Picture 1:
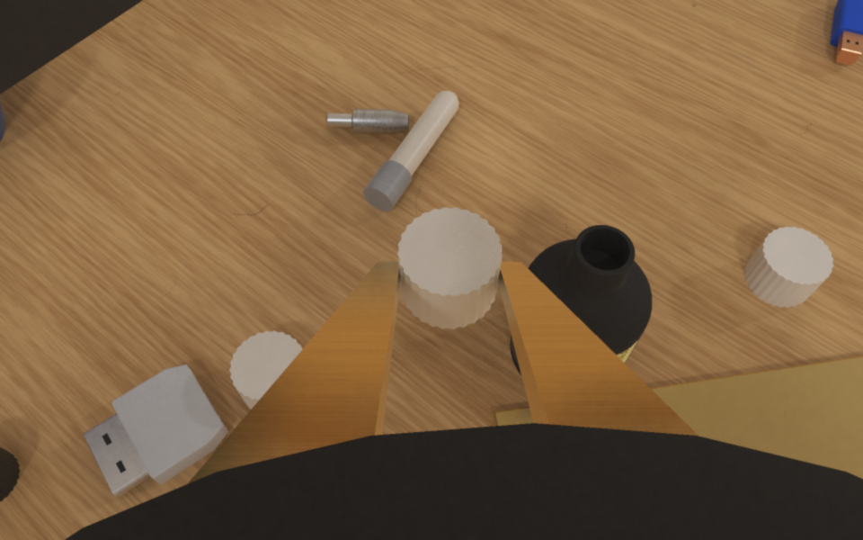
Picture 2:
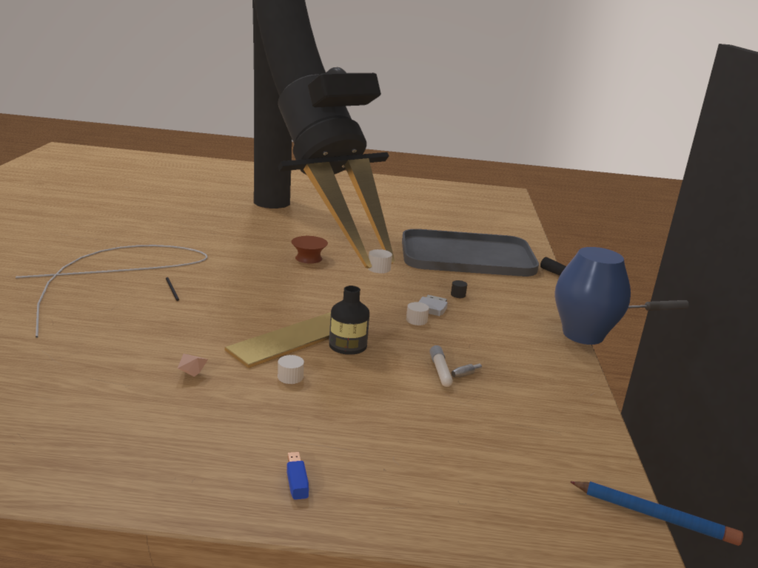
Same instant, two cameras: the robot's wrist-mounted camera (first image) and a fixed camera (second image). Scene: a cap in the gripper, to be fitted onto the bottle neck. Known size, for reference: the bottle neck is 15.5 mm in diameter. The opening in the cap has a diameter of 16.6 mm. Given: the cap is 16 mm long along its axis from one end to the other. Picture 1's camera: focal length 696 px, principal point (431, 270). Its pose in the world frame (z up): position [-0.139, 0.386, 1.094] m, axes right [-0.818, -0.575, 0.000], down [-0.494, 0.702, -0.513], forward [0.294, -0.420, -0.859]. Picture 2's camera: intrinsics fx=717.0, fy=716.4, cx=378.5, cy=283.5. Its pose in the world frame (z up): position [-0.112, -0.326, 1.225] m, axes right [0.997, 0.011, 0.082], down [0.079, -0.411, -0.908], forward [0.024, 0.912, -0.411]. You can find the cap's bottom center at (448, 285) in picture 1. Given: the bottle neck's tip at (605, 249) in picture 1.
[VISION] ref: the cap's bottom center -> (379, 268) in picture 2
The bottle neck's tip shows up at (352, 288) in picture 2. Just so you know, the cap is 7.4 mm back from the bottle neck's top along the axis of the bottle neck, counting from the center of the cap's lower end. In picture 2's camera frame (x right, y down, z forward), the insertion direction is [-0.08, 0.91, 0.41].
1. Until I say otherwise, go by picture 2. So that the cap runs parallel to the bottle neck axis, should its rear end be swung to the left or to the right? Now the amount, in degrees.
0°
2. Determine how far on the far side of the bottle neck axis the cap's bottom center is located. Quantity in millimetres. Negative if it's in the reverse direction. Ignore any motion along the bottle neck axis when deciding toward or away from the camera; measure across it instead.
35.6
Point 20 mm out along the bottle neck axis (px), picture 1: (623, 202)
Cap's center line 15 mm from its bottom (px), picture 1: (449, 252)
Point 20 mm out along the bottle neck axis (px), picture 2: (353, 269)
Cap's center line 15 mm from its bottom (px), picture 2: (380, 254)
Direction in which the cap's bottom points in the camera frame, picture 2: [-0.08, 0.91, 0.40]
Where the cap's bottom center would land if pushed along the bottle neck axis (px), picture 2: (378, 275)
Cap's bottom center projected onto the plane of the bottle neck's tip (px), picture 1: (448, 300)
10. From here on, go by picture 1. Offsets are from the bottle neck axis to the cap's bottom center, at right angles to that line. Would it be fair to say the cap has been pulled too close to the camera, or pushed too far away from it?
pulled
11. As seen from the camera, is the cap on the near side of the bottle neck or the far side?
near
